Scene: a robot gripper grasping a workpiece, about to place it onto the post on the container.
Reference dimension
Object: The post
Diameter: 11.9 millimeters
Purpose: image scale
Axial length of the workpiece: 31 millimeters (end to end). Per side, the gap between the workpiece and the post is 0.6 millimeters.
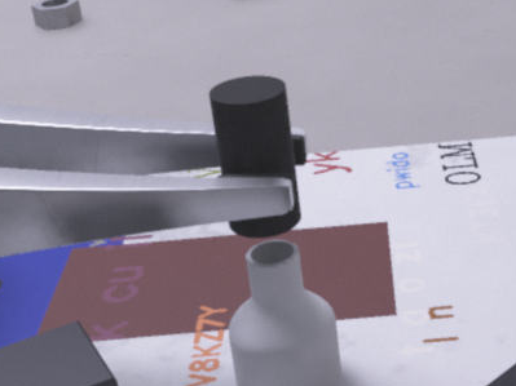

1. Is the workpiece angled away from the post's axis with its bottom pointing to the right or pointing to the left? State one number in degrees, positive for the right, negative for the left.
0
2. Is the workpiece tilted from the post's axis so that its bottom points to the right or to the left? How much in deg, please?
0°
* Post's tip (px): [272, 252]
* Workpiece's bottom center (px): [265, 221]
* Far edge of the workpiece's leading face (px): [263, 205]
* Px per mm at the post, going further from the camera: 2.2
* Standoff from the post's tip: 8.5 mm
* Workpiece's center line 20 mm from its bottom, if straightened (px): [253, 139]
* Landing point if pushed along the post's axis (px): [269, 254]
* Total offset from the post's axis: 0.8 mm
